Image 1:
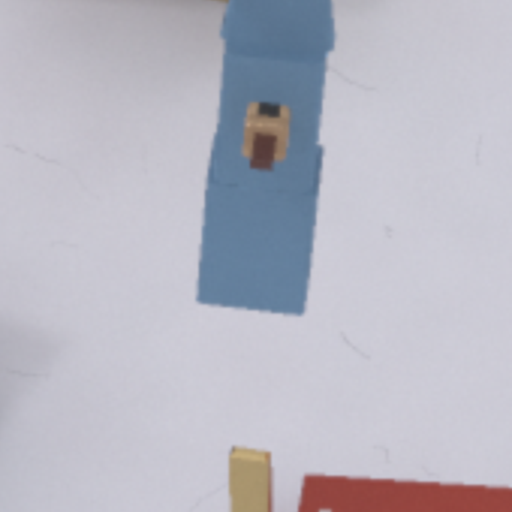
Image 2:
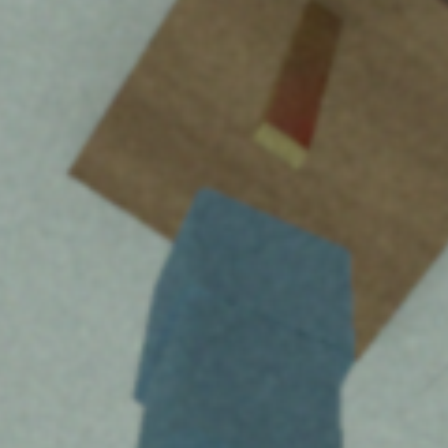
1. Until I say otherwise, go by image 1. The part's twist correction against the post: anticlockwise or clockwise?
The twist correction is clockwise.

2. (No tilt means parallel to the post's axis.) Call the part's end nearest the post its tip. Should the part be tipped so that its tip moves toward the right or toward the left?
Its tip should move toward the right.

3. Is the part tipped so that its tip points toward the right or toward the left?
Its tip points toward the left.

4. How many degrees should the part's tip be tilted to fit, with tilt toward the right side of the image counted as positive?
5°

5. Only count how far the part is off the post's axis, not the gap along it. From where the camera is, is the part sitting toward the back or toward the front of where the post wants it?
front

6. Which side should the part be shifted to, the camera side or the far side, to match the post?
The far side, 1.7 mm.

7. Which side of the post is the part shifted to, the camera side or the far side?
The camera side, 1.7 mm.

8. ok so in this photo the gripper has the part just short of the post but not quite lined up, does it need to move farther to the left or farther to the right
farther to the left

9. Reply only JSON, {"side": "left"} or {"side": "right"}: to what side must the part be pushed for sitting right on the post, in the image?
{"side": "left"}
